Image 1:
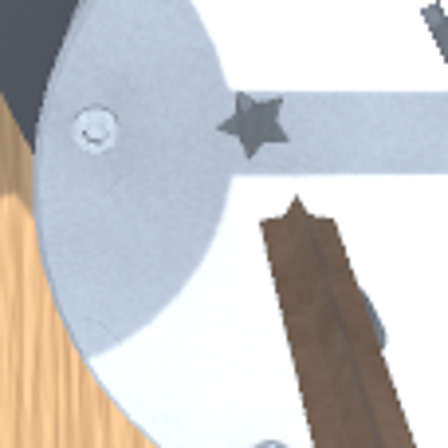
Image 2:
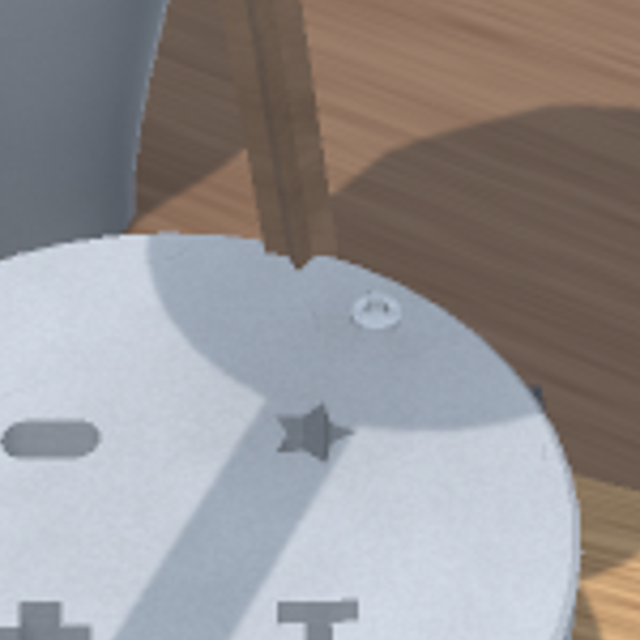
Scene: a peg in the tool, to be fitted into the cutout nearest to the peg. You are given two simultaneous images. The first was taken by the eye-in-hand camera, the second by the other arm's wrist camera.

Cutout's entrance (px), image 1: (254, 123)
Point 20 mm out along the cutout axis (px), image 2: (310, 314)
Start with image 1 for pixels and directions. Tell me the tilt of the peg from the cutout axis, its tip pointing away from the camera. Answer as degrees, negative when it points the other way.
-5.0
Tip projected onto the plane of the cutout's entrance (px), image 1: (277, 118)
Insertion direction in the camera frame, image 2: [-0.08, 0.67, 0.73]
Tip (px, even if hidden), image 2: (303, 247)
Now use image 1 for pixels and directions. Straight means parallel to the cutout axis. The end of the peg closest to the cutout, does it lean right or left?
It leans left.
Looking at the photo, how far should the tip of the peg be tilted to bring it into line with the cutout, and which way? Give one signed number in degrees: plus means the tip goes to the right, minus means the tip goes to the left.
3.7°
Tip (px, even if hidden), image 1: (295, 228)
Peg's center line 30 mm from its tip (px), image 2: (269, 36)
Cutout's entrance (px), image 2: (311, 433)
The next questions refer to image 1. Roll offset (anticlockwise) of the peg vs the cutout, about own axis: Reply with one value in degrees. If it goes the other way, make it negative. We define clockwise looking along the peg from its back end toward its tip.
-26.0
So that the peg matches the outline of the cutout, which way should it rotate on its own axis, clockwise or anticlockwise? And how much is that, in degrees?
Anticlockwise, 26.0°
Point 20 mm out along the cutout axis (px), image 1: (261, 184)
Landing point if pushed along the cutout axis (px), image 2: (305, 451)
